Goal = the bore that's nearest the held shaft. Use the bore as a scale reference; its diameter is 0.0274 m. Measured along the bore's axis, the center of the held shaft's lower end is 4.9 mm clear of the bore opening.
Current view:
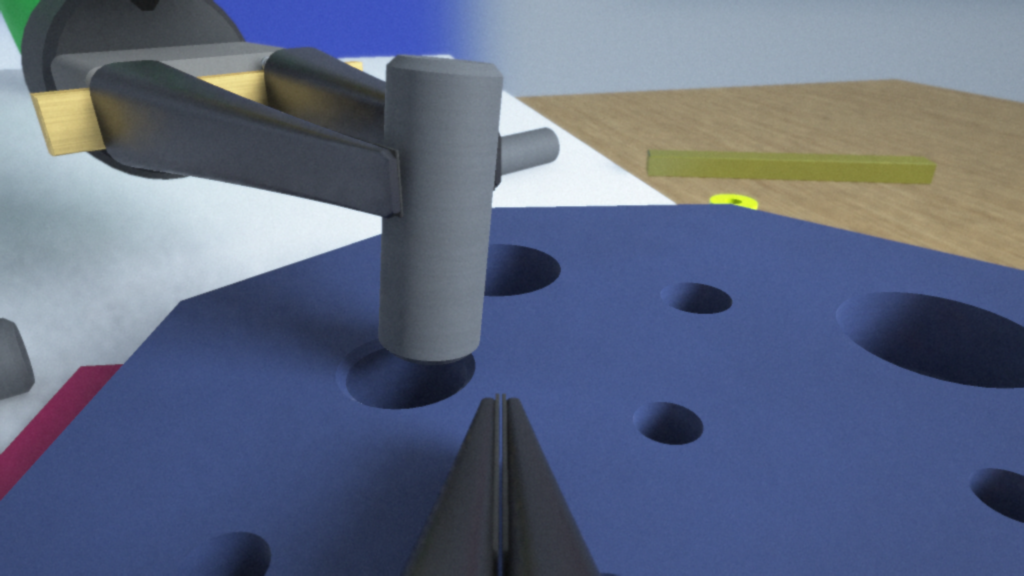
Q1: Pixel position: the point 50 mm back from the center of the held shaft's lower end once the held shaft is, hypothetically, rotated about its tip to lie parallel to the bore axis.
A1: (414, 120)
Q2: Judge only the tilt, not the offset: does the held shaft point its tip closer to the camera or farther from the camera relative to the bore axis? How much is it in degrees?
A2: closer, 4°
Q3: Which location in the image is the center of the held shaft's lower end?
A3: (429, 345)
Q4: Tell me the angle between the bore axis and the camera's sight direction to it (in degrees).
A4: 57°
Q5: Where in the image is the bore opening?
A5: (406, 367)
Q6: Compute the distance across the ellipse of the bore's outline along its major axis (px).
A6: 122 px
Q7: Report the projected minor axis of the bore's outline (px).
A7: 65 px
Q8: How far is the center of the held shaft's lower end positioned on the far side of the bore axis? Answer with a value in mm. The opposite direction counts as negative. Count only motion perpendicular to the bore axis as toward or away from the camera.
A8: 0.6
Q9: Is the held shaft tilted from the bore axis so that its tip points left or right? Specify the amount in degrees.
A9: left, 6°
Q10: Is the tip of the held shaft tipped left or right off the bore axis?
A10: left
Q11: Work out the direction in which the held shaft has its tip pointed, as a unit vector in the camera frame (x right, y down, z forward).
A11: [-0.09, 0.93, 0.36]
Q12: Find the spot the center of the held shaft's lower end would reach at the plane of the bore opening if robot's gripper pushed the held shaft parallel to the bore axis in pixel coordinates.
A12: (430, 363)
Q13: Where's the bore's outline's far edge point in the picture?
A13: (405, 337)
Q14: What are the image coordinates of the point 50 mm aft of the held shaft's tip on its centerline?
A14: (442, 117)
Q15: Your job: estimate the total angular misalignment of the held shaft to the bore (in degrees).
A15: 8°
